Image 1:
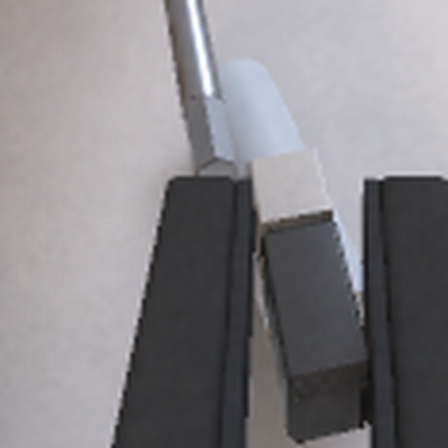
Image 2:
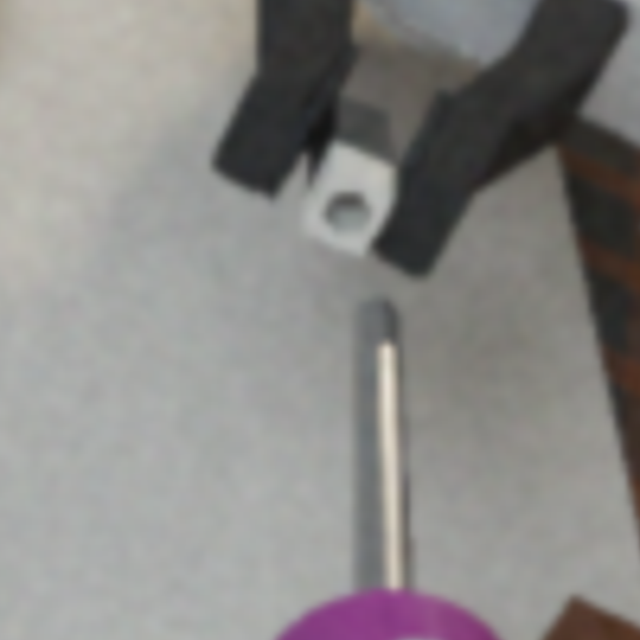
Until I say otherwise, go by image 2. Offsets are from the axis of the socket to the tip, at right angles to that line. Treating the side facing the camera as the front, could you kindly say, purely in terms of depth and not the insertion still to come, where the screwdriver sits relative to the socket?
Behind it
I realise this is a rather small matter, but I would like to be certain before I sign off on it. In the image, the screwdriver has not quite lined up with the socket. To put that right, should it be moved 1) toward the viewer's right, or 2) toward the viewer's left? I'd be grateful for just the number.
2
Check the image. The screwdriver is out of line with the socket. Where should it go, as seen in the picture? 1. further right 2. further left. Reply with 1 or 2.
2
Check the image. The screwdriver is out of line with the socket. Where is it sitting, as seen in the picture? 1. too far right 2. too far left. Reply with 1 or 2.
1
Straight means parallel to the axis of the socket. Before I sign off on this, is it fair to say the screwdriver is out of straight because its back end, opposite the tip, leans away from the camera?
Yes
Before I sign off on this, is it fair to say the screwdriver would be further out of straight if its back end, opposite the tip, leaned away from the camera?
Yes
